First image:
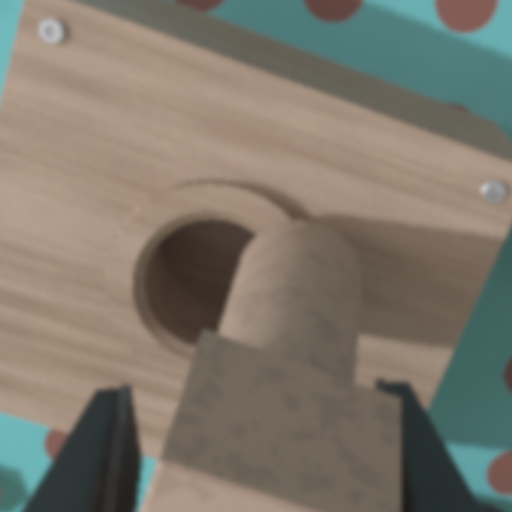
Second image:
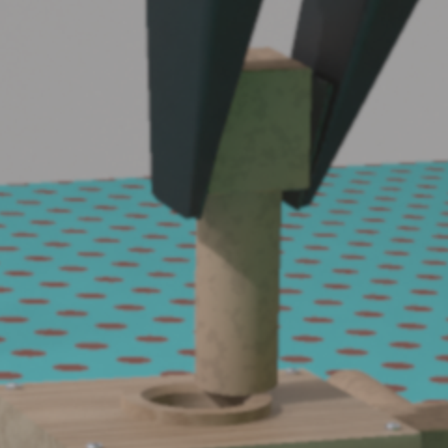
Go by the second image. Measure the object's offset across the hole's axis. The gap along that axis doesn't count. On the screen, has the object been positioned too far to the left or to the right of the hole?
It has been positioned too far to the right.

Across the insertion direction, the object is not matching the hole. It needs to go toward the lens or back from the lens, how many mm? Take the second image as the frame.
Toward the lens, 12 mm.

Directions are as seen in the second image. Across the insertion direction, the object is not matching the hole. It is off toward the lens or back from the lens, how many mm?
Back from the lens, 12 mm.

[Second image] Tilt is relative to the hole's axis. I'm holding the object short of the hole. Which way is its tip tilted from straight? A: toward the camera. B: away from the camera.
B

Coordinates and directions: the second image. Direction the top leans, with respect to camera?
Toward the camera.

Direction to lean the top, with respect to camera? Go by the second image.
Away from the camera.
